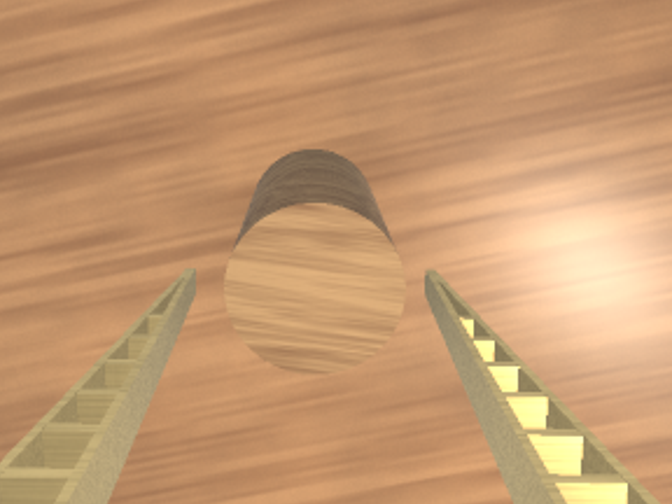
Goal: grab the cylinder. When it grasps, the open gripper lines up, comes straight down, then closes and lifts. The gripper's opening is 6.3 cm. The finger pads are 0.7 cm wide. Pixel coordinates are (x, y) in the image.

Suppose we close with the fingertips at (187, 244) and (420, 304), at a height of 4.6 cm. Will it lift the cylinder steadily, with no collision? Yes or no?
Yes
